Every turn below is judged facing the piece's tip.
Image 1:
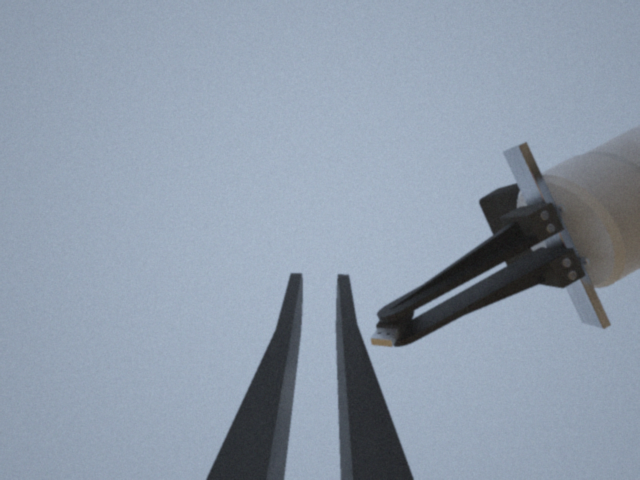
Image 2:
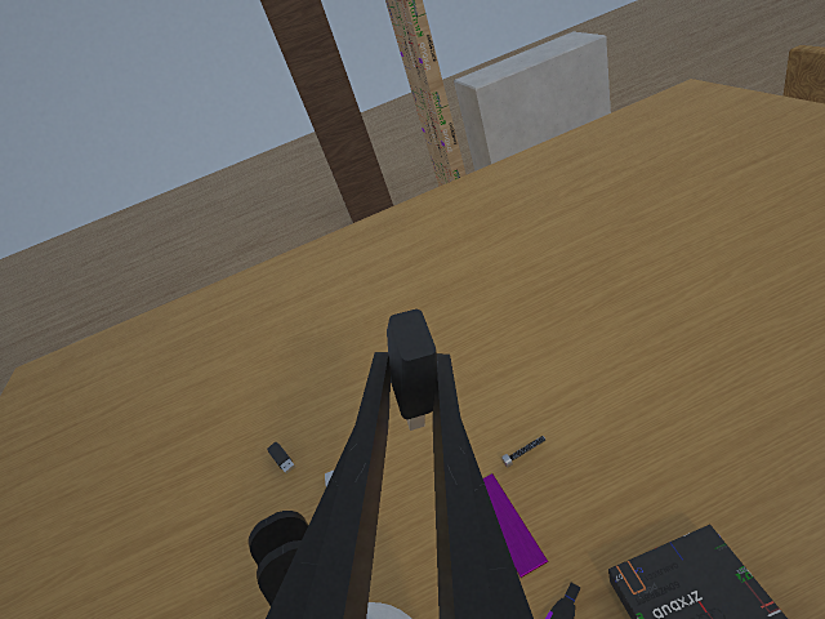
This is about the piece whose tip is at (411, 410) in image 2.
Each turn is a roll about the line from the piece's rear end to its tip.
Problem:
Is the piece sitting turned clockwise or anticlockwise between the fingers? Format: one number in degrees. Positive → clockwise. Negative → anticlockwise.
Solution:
19
